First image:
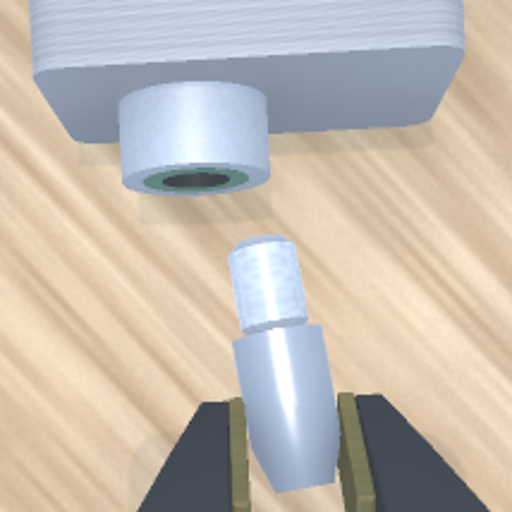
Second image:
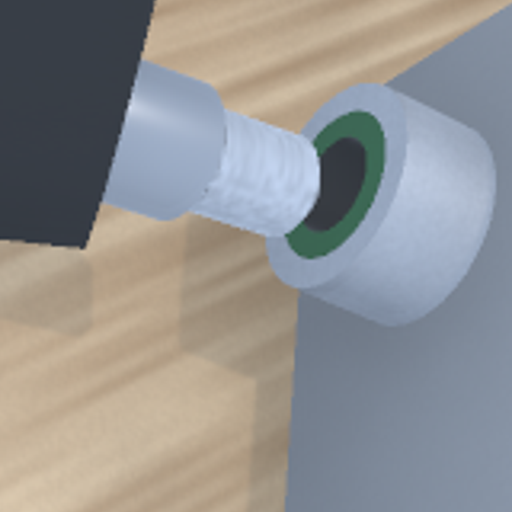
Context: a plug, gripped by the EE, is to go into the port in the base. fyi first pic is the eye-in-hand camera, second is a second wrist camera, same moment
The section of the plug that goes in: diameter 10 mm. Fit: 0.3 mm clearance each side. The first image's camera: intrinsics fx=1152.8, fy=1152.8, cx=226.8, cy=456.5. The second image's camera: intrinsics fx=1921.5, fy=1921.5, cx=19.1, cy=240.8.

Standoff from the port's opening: 11.2 mm
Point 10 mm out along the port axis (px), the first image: (199, 245)
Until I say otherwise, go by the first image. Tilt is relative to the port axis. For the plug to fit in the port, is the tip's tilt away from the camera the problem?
Yes
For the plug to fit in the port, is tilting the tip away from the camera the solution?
No
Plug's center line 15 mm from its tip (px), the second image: (170, 147)
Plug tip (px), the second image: (295, 190)
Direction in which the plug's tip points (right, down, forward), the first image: [-0.18, -0.98, 0.03]
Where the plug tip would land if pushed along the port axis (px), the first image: (255, 163)
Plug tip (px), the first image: (259, 240)
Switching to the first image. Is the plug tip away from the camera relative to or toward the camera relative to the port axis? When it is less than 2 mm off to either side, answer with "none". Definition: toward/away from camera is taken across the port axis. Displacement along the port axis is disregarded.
Toward
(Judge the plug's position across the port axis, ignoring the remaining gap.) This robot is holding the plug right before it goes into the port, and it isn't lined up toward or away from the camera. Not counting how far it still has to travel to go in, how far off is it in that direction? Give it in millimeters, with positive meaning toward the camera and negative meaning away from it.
+8.9 mm
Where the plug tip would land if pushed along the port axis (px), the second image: (386, 231)
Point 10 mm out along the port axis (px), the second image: (256, 148)
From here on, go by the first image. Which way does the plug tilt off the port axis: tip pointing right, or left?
Left
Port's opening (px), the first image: (196, 180)
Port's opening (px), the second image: (333, 184)
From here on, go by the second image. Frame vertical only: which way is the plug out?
Toward the bottom
